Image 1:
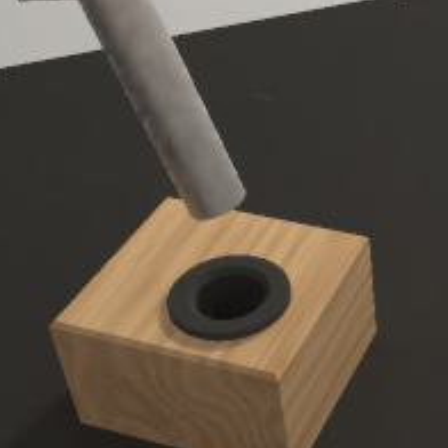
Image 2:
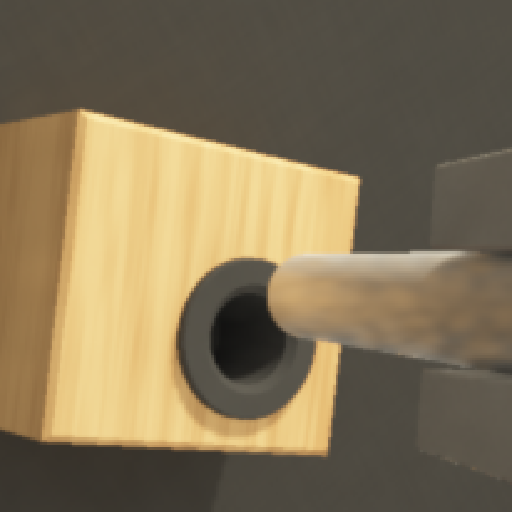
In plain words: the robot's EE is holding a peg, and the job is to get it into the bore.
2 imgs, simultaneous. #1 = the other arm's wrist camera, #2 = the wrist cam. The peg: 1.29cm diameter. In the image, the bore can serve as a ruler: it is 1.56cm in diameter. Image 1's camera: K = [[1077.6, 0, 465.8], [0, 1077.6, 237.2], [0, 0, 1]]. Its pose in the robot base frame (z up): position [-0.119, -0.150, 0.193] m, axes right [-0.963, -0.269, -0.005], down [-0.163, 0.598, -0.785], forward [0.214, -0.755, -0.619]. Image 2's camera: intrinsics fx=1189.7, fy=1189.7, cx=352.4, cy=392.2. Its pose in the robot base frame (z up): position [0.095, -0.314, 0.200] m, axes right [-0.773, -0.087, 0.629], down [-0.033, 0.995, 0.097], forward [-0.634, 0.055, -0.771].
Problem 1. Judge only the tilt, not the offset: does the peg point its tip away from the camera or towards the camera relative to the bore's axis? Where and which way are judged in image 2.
Away
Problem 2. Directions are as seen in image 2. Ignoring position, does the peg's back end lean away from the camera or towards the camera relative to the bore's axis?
Towards
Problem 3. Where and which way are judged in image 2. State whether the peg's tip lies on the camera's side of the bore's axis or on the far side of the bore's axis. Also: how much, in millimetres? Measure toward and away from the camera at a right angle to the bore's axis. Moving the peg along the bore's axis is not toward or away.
3.5 mm to the camera's side
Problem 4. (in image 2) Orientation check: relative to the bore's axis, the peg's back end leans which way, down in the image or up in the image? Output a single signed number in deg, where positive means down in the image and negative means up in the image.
1
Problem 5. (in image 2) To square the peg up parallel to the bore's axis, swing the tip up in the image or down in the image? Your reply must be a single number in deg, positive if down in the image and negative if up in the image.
1
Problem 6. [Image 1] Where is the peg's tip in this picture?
[217, 202]
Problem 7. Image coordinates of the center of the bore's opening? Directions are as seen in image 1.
[229, 292]
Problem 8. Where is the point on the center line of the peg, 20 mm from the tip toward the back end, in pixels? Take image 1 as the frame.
[178, 125]
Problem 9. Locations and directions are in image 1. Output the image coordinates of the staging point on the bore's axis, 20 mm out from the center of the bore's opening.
[215, 221]
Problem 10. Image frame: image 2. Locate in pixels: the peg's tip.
[307, 296]
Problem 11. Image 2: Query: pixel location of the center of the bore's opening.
[253, 339]
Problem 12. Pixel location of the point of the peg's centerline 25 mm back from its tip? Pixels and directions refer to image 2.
[373, 301]
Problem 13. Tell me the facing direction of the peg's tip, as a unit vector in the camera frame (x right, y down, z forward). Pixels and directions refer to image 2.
[-0.39, -0.10, 0.92]
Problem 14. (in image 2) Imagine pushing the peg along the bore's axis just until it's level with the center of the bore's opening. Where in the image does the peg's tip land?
[240, 292]
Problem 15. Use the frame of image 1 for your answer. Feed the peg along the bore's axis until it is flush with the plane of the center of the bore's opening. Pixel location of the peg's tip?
[229, 268]
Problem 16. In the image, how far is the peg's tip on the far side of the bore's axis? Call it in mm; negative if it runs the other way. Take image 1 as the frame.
8.4
